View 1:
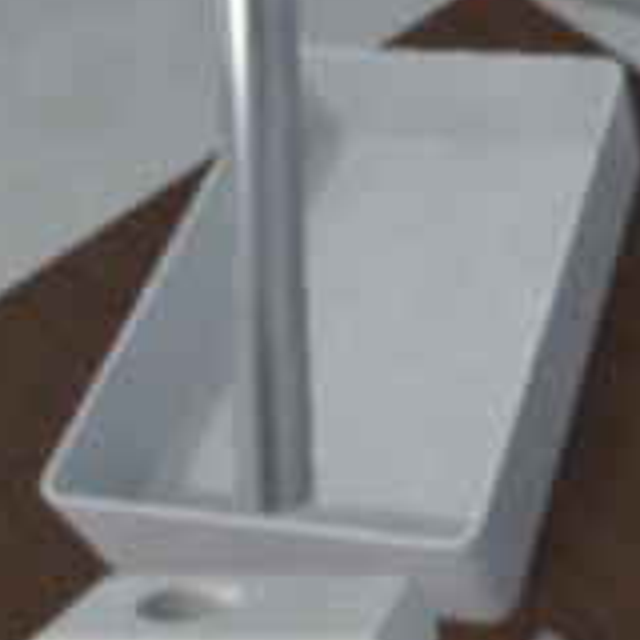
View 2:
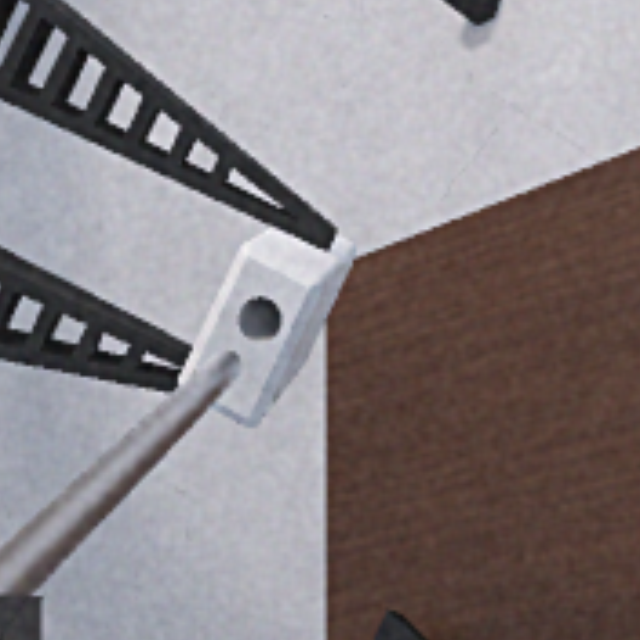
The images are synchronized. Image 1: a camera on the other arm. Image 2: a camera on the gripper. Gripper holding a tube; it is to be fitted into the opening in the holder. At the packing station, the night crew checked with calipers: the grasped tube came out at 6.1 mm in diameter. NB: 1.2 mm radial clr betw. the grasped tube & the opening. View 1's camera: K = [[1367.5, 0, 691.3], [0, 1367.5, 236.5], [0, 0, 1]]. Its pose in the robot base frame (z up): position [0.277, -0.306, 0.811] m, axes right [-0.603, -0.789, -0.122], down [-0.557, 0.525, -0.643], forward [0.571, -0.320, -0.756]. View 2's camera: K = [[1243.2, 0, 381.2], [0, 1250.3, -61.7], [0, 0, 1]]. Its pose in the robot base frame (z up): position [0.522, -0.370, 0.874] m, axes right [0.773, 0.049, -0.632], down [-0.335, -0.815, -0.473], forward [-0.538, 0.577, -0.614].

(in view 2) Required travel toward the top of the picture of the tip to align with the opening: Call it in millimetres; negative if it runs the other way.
6.8
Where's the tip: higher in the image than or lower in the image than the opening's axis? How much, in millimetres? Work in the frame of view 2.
6.8 mm lower
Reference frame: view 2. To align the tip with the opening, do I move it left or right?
right
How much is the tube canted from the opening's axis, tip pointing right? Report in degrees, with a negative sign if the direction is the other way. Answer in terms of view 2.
0
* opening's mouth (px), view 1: [189, 602]
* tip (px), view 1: [276, 501]
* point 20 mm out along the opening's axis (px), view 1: [178, 371]
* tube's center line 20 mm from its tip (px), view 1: [267, 264]
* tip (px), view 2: [226, 366]
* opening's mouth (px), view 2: [260, 319]
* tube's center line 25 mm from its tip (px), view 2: [190, 401]
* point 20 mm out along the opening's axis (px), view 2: [236, 341]
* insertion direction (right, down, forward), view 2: [0.11, 0.11, 0.99]
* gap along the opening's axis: 9.1 mm
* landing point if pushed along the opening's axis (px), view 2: [237, 356]
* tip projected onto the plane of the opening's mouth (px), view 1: [280, 607]
